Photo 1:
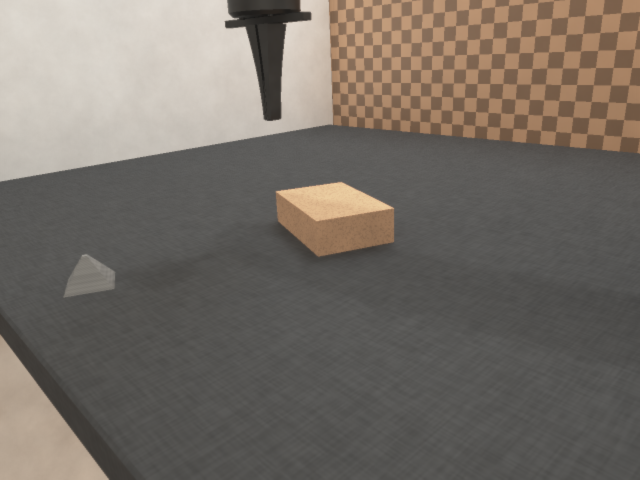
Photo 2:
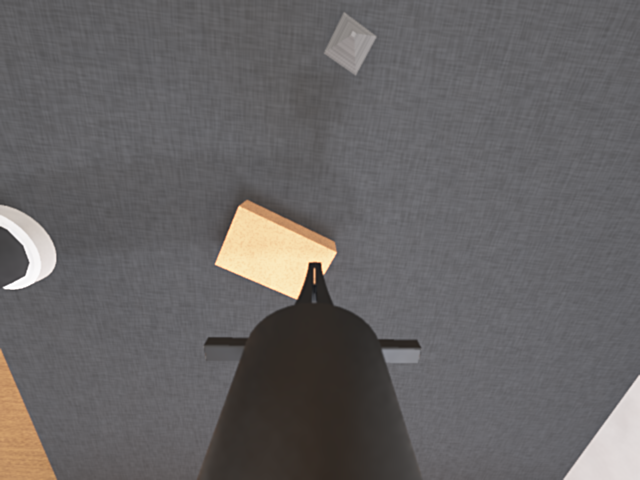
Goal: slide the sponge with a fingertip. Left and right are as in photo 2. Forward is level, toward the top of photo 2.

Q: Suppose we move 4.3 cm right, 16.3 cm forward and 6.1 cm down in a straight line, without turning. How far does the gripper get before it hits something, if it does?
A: All the way
